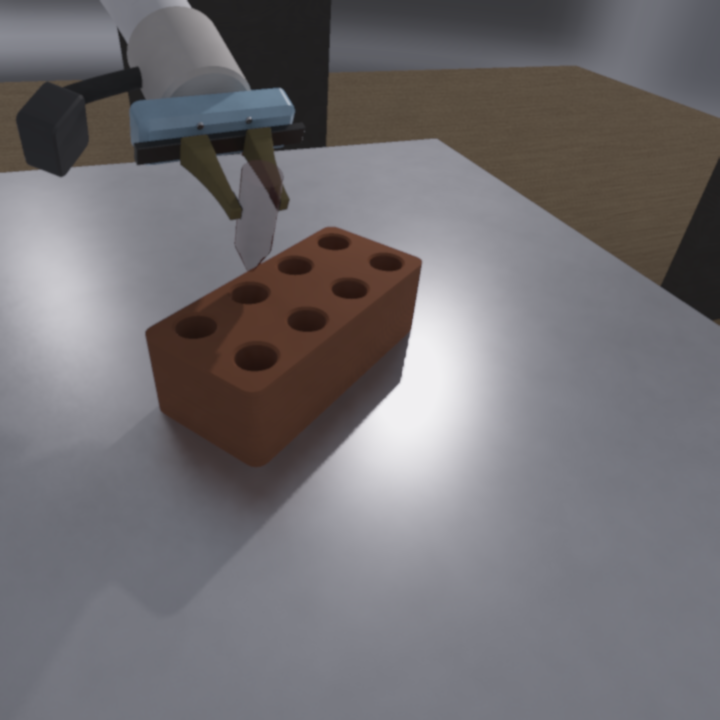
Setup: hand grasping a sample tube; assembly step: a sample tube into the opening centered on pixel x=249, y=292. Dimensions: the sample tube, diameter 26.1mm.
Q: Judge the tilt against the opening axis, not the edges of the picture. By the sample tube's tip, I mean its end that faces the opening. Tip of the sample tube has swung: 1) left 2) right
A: 1

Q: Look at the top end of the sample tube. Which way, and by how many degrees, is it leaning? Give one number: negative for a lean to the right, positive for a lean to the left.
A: -7°

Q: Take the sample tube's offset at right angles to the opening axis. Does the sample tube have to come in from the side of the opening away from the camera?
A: Yes

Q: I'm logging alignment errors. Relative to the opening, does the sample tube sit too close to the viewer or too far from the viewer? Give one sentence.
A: It sits too far from the viewer.

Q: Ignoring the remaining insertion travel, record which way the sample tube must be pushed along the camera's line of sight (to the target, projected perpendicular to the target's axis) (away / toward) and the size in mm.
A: Toward, 18.2 mm

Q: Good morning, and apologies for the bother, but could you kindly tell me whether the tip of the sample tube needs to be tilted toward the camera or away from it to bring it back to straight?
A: Toward

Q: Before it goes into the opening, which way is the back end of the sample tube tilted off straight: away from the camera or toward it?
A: The back end is tilted 16° toward the camera.

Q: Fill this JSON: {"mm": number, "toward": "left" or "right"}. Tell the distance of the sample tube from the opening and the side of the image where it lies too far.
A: {"mm": 1.4, "toward": "right"}

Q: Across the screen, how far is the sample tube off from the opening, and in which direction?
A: 1.4 mm to the right

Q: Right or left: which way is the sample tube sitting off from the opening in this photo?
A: right
